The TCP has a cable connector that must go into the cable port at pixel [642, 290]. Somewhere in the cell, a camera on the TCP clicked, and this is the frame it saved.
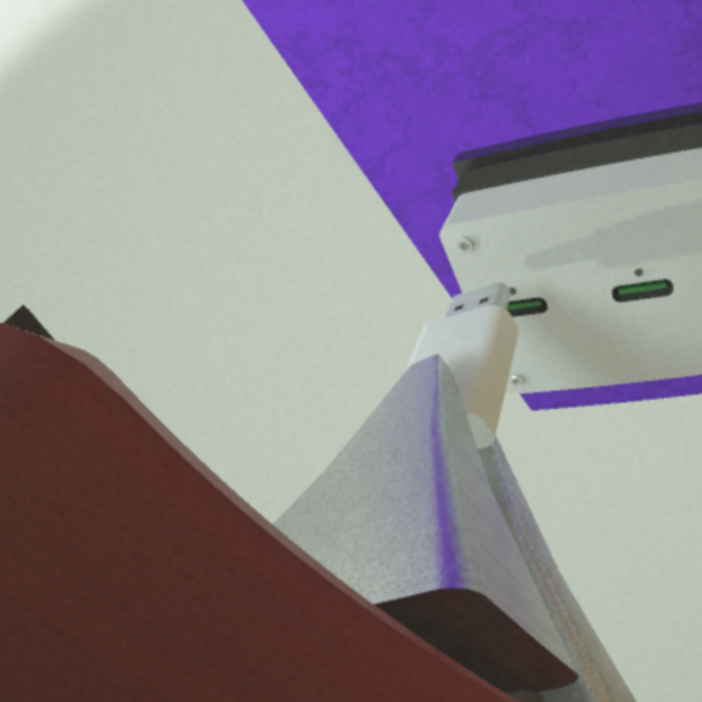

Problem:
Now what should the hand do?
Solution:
Tilt the cable connector's rear end 2° nearer to the camera, pivoting on its tip. Roll it 9° clockwise, as seen from its rear end. Move the cable connector 35.7 mm to the right and 1.0 mm nearer to the camera. Then push it straight in.

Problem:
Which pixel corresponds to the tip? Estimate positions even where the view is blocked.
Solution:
(480, 295)

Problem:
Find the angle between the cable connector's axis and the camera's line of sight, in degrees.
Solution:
41

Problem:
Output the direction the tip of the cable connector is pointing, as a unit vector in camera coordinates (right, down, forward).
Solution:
[0.23, -0.61, 0.76]

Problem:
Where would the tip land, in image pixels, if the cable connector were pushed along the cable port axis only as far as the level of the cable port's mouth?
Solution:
(489, 269)

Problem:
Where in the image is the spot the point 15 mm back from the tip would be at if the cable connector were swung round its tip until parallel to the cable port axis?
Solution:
(465, 339)
